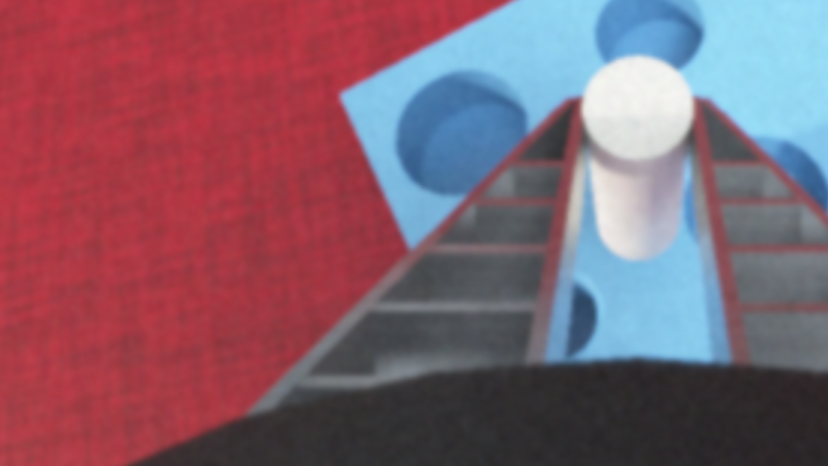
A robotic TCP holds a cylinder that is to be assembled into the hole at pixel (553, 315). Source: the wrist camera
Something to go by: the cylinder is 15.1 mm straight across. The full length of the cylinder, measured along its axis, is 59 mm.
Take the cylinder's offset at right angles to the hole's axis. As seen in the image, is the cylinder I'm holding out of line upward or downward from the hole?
upward
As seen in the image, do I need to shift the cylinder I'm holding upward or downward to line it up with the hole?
downward
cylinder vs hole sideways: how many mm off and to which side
17.5 mm, right
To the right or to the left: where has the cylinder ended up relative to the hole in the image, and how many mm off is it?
To the right, 17.5 mm
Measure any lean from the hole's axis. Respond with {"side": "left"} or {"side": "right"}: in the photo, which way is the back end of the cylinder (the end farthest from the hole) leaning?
{"side": "right"}
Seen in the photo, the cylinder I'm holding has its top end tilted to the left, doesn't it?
No
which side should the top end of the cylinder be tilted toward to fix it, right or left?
left
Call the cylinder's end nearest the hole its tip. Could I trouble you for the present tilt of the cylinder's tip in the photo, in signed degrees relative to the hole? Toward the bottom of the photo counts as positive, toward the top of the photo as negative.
-3°
